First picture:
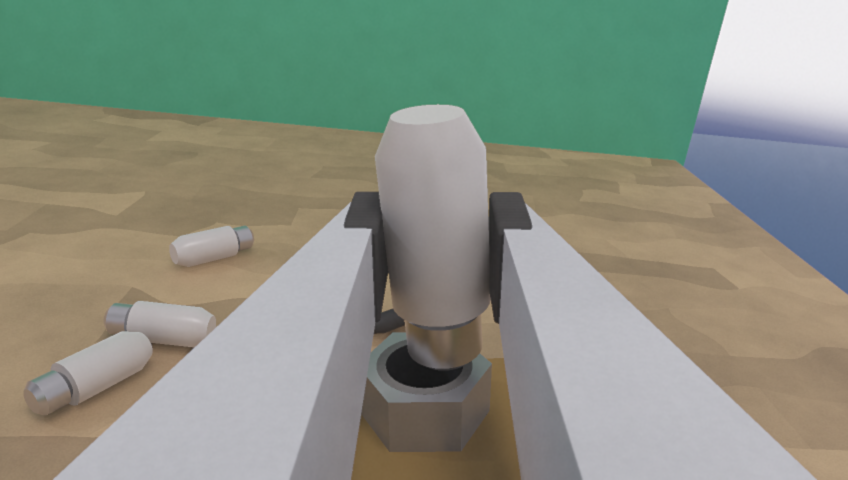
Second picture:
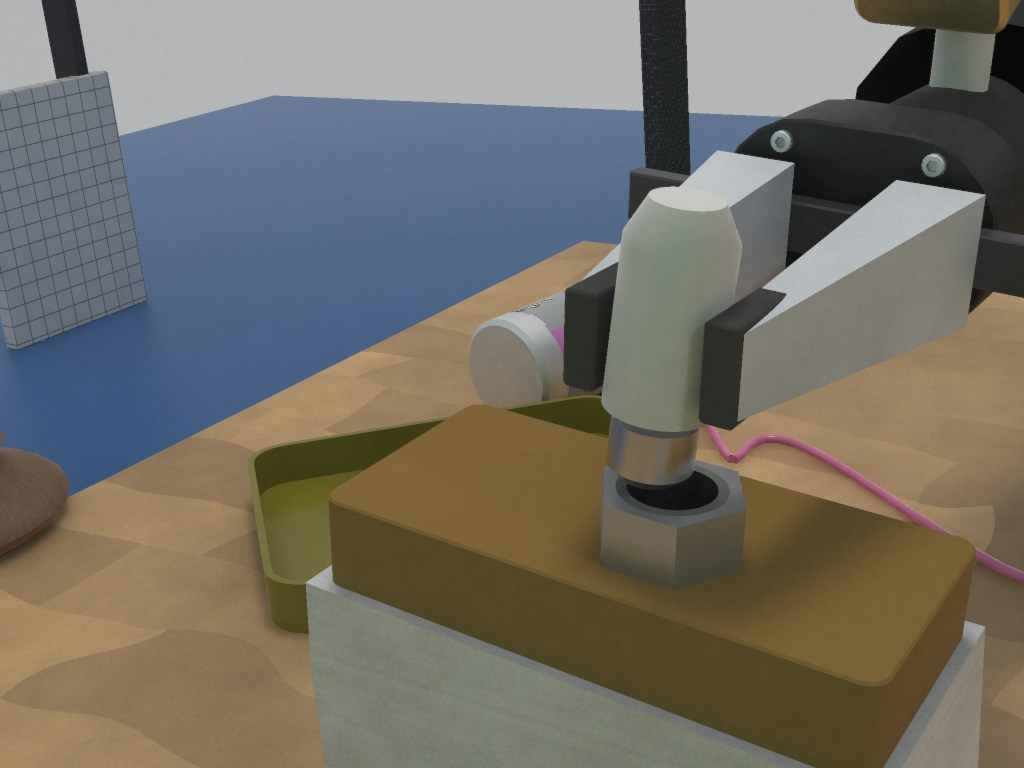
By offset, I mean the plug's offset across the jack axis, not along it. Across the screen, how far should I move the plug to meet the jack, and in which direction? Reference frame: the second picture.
4.6 mm to the right
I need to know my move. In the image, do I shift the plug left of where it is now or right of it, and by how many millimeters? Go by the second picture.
Right of it, 4.6 mm
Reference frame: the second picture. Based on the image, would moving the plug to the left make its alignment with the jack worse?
Yes
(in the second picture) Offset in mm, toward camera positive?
-1.1 mm
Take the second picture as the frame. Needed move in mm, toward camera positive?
1.1 mm
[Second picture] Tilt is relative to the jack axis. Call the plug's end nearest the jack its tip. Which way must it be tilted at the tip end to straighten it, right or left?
right
